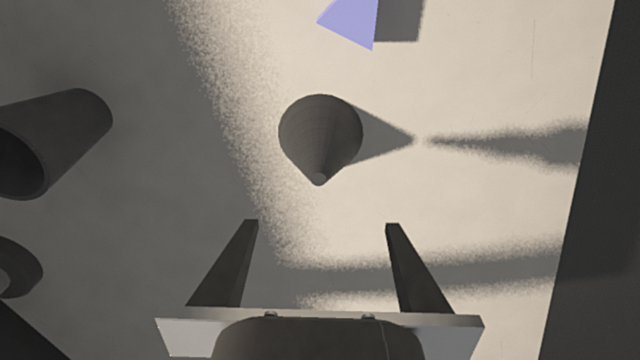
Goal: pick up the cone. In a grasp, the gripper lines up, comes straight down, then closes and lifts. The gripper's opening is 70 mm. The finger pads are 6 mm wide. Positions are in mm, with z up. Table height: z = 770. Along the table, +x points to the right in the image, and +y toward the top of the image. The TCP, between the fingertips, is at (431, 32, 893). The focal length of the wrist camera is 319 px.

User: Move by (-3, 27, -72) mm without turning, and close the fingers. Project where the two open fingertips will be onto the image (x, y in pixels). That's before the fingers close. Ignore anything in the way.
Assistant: (268, 126) and (369, 128)

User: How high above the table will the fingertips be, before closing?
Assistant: 51 mm

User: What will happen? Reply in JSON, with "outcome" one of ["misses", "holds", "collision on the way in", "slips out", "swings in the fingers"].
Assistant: {"outcome": "misses"}

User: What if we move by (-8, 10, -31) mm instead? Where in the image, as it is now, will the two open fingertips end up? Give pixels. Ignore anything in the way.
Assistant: (253, 177) and (366, 180)

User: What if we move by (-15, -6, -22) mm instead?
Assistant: (242, 208) and (354, 210)

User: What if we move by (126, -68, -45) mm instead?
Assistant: (438, 254) and (528, 257)

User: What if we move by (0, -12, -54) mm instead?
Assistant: (274, 187) and (371, 190)

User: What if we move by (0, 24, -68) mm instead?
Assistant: (273, 133) and (373, 135)

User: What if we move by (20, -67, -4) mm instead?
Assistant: (299, 296) and (404, 299)

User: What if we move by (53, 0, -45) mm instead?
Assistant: (349, 180) and (453, 183)

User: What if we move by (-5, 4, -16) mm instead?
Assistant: (254, 199) and (373, 202)
